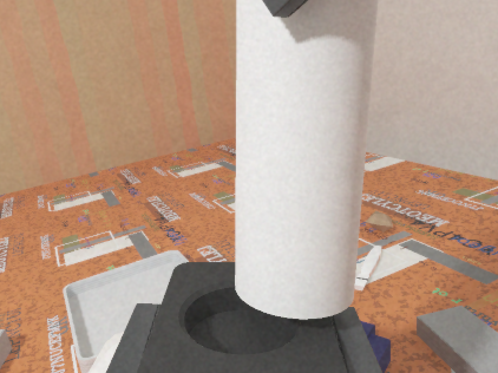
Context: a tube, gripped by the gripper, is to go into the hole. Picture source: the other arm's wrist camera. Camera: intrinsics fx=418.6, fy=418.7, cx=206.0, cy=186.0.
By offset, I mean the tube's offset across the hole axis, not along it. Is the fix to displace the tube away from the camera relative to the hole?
No

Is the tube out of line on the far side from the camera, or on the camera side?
On the far side from the camera, 3 mm.

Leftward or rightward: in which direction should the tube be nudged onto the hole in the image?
Leftward

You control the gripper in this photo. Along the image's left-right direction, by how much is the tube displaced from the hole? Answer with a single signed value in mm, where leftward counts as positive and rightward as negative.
-16 mm

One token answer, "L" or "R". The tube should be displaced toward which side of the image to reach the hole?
L

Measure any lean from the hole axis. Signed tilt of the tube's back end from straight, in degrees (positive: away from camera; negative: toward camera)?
+3°

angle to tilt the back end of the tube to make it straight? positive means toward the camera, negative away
+3°
